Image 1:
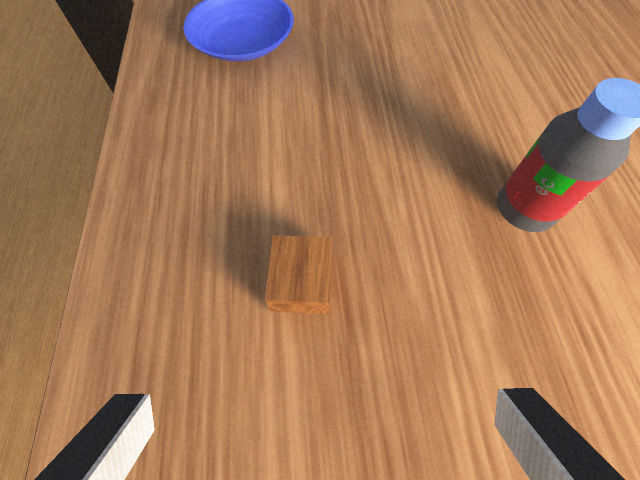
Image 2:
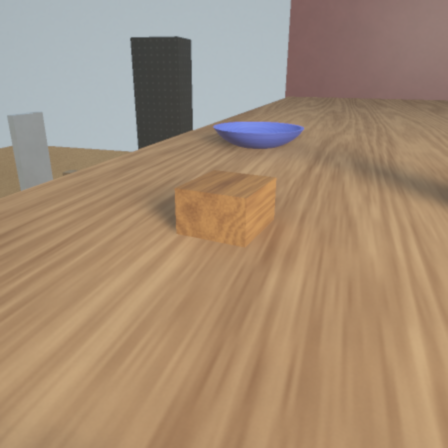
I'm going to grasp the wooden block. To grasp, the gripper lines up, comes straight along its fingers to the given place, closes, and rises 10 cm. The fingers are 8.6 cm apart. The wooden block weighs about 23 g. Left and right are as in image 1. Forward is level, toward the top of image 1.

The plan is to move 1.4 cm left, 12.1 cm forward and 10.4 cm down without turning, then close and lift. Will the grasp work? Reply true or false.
false

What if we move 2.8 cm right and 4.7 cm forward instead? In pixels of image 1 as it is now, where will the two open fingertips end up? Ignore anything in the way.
[275, 245] and [554, 241]
